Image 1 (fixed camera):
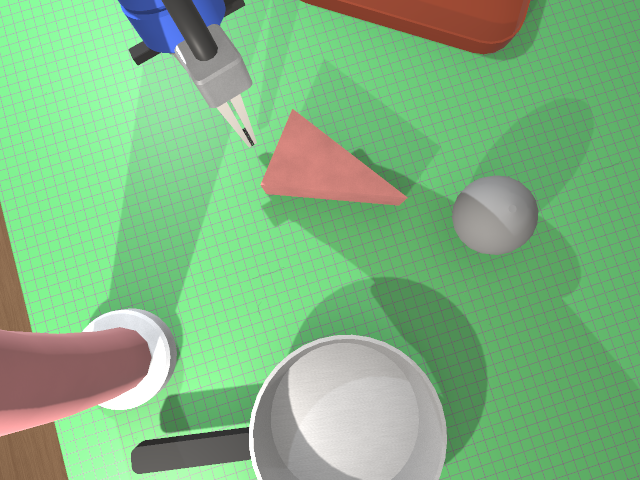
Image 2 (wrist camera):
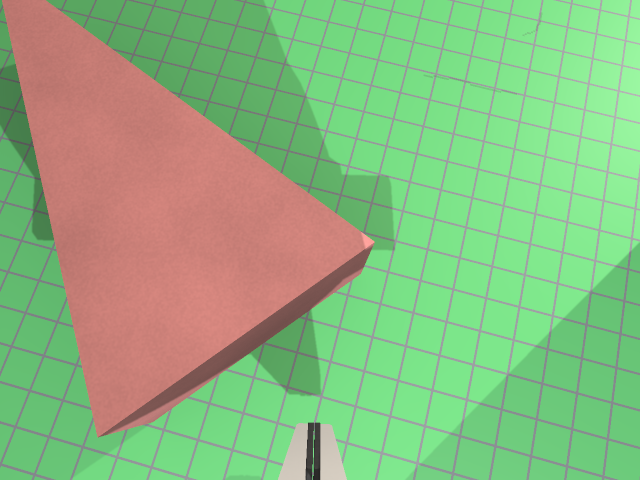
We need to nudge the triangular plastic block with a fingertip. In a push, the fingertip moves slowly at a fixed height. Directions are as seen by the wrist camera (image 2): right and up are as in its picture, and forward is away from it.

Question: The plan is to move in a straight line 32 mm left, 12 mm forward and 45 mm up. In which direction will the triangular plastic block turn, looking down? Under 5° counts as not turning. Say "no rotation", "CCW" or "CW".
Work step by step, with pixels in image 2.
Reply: The push goes from (314, 430) to (203, 260).
In image 2, it goes mostly up.
The center of mass is at (170, 217). Projected to the push's height, it's at (175, 223).
The push's line passes through the center of mass.
Pushing up, through the center of mass, slides it with almost no turn.
Answer: no rotation

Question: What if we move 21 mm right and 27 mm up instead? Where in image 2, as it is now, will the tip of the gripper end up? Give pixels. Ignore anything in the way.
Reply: (392, 331)
